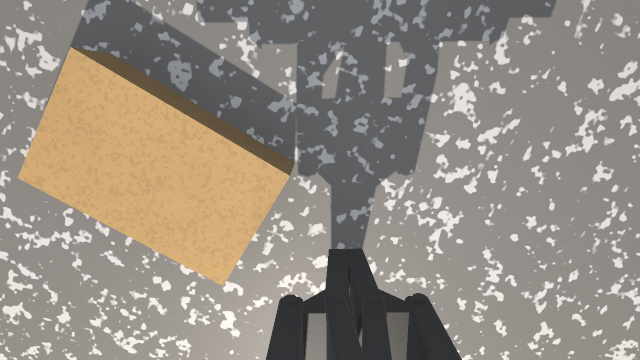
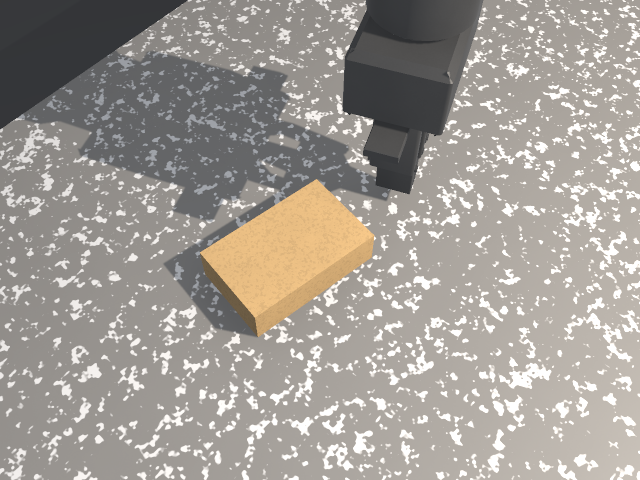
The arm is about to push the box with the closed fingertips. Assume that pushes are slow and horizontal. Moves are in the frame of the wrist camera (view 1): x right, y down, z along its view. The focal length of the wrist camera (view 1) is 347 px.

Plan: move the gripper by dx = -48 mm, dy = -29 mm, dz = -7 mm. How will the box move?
It slides along with almost no turn.

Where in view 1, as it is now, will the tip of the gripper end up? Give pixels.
(235, 209)

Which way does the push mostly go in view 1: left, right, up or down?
left

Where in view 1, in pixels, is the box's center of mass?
(167, 169)

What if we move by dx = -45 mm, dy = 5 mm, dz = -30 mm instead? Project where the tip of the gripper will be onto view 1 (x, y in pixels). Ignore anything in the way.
(229, 307)

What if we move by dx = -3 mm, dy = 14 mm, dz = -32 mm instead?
(344, 335)

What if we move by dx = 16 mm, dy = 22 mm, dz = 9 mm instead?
(377, 313)
